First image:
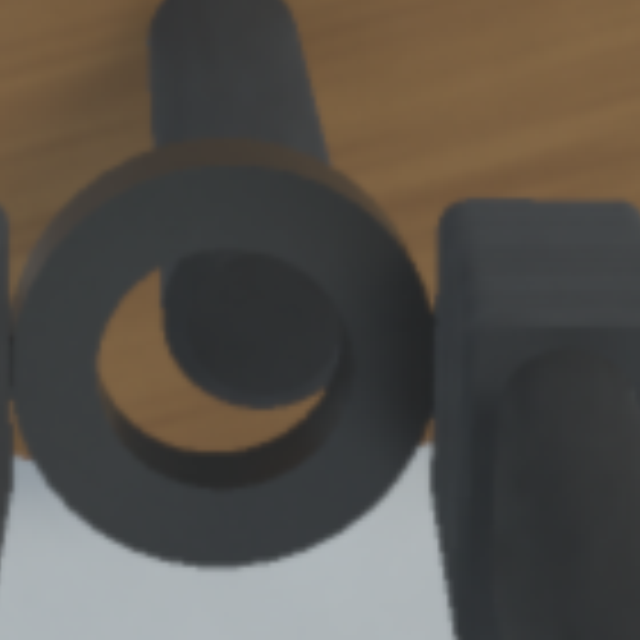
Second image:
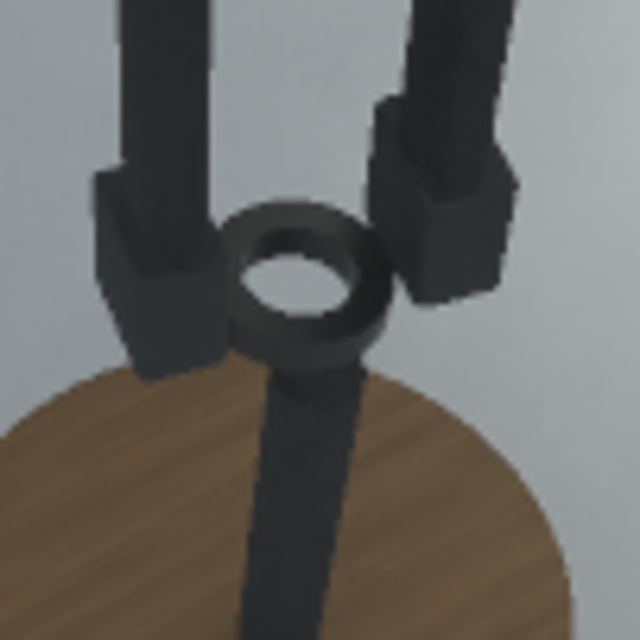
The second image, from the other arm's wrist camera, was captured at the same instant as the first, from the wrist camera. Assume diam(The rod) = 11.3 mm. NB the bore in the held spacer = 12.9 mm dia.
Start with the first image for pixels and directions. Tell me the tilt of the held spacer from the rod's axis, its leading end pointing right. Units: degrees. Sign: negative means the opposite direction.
-3
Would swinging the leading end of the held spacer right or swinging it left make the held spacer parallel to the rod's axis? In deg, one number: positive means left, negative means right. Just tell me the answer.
-3
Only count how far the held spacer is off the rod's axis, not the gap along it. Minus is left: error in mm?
-2.5 mm
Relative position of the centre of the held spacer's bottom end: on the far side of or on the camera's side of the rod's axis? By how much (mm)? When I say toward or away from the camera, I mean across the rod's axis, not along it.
Camera's side, 3.1 mm
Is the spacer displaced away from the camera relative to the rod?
No
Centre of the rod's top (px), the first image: (264, 324)
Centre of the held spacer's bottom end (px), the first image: (217, 336)
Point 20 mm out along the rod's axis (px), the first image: (287, 478)
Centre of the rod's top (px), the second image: (319, 361)
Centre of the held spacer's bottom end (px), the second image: (293, 299)
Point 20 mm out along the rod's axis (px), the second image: (337, 240)
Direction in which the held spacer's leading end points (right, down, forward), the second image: [-0.03, 0.53, 0.84]
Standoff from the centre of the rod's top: 8.7 mm
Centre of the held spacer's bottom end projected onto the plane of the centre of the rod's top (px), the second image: (286, 350)
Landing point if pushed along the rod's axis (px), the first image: (211, 277)
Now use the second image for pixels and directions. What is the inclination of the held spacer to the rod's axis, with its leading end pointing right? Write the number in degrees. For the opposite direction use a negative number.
-2
